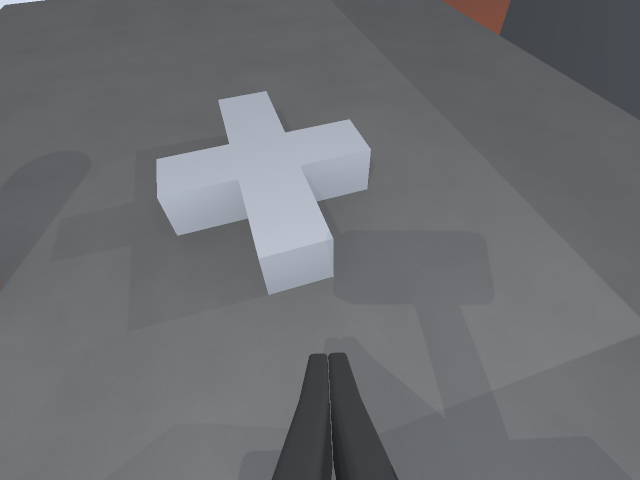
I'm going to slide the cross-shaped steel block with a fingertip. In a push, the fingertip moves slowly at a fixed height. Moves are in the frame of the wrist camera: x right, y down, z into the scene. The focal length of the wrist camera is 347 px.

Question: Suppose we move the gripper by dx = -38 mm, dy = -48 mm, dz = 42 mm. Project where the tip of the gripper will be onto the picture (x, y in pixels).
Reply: (240, 238)

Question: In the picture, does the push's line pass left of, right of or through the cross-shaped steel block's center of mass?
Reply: Left of it

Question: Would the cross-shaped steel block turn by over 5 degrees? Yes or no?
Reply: Yes

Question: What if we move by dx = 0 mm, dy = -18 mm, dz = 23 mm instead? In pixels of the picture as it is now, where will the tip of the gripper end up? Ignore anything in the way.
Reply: (327, 313)

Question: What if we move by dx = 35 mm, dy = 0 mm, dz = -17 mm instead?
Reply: (458, 411)
